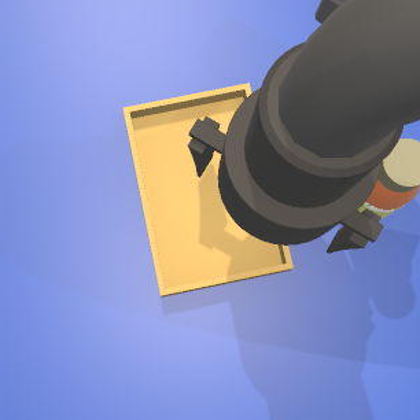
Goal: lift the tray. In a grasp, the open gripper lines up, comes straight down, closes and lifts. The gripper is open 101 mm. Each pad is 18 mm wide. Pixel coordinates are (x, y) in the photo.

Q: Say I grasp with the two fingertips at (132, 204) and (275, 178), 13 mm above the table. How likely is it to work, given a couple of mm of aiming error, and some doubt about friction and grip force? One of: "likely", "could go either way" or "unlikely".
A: likely
